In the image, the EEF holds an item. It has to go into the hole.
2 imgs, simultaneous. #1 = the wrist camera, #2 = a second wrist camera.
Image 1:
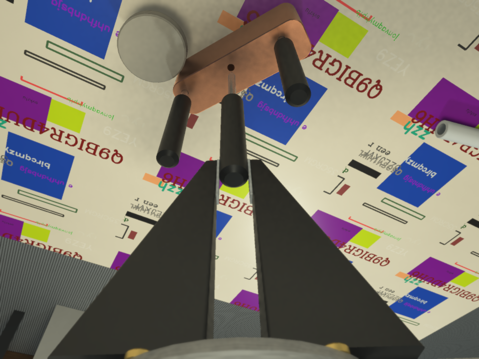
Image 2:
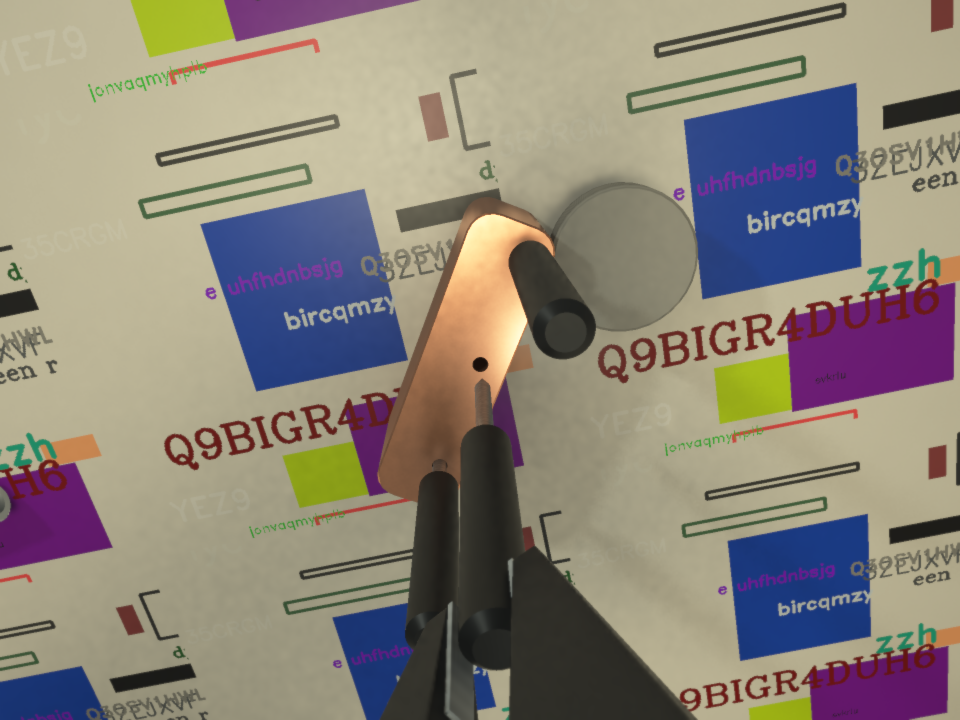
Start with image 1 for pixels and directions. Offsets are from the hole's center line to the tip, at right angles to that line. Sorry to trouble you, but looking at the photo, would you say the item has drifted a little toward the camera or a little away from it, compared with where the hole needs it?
toward
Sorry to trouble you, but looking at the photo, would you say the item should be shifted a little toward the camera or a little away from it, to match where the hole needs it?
away
